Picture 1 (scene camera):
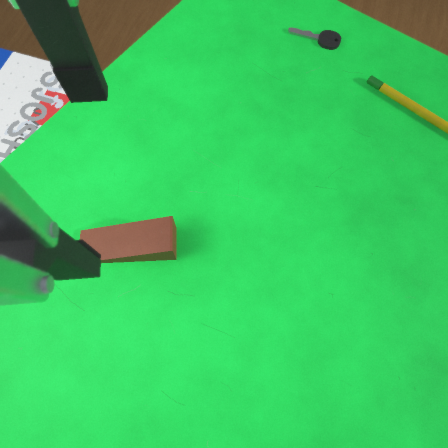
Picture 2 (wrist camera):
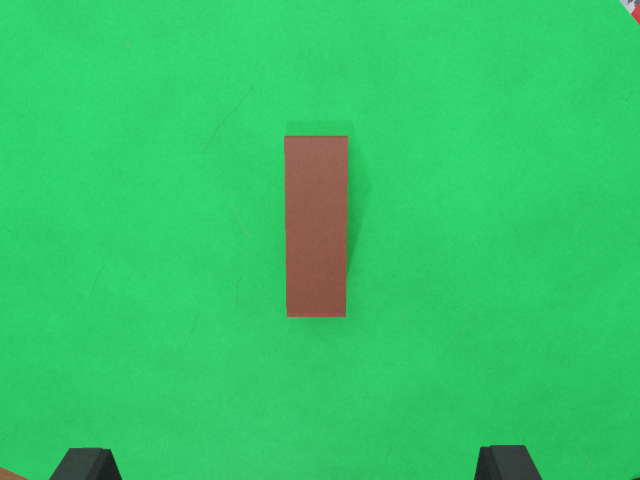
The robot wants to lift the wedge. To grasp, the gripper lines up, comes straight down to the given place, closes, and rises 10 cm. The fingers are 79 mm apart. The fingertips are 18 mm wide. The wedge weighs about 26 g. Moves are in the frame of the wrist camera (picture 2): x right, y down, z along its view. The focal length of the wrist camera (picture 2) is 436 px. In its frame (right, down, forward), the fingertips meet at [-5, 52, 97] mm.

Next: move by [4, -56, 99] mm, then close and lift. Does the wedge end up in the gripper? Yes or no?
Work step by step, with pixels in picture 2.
Open fingertips: [229, 232] and [404, 228]
Their height above the table: 5 mm
Way in: clear.
The fingers overlap it by 13 mm from their tips.
Width at the pads: 26 mm
Once gripped, the pads press on it head-on.
Weight: about 26 g
Center of mass: [316, 245], 6 mm horizontally from the middle of where it's gripped
The pads can hold that.
Answer: Yes
